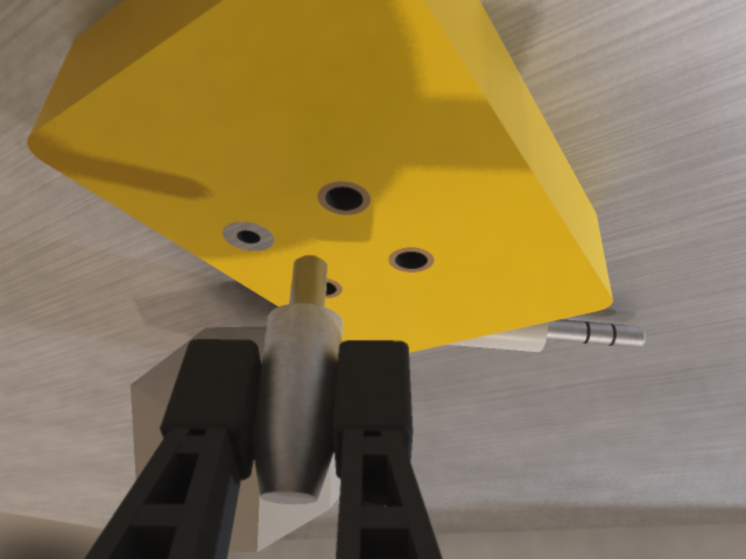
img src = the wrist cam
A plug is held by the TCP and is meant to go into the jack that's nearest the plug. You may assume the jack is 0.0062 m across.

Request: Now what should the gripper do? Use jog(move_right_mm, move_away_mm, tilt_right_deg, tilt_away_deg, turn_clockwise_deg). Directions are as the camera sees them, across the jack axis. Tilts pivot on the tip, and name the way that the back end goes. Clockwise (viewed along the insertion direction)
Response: jog(4.3, -5.4, -1, 2, 0)
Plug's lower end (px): [310, 261]
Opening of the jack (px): [344, 198]
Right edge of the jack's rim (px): [363, 200]
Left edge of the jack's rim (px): [325, 196]
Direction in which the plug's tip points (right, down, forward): [0.02, -0.84, 0.54]
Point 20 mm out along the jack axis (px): [334, 308]
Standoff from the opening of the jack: 9.2 mm
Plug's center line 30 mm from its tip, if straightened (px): [289, 449]
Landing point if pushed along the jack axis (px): [316, 215]
